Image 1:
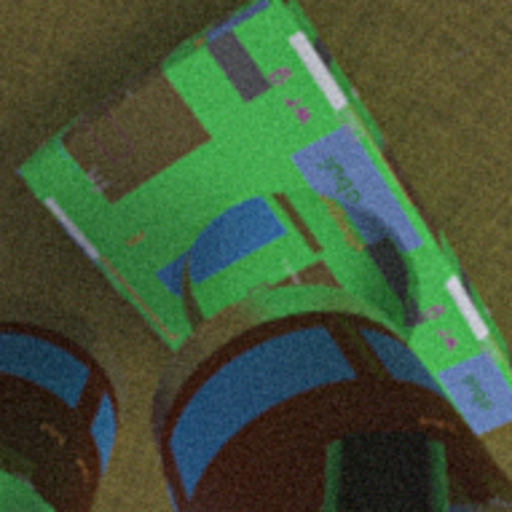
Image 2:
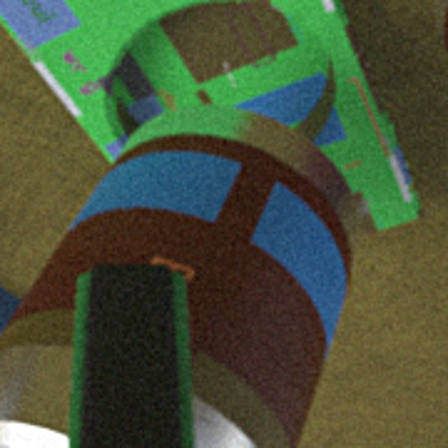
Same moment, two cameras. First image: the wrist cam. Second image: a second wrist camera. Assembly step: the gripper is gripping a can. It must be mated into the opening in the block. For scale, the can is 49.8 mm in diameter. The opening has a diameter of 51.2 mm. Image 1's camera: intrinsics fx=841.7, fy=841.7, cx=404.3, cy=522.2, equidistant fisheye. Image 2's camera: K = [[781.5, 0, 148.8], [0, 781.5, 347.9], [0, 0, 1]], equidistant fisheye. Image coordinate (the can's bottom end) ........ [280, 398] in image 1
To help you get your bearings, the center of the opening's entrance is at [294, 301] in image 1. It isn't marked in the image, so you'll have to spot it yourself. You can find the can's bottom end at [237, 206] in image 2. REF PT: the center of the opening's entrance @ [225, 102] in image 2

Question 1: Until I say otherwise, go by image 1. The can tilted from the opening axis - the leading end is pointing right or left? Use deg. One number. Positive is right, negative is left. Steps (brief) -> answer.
Leading end at [280, 398]
20 mm back along its center line: [314, 465]
If it were straight, that would be at [271, 470]
The difference has a component of 42.7 px right
At about 5.89 px/mm, that's 42.7 / 5.89 = 7.2 mm
Its back end leans asin(7.2 / 20) = 21° that way, so its leading end points left
=> -21
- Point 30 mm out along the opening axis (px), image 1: [283, 382]
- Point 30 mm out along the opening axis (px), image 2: [235, 191]
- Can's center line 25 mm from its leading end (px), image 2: [195, 297]
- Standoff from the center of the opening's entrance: 34.6 mm
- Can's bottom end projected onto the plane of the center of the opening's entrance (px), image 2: [226, 101]
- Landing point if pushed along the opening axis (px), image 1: [293, 302]

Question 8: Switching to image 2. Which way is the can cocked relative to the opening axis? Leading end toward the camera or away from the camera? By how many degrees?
Away, 5°

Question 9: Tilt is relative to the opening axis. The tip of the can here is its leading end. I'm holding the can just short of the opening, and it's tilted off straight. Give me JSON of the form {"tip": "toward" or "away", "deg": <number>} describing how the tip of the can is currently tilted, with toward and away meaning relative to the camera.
{"tip": "away", "deg": 5}
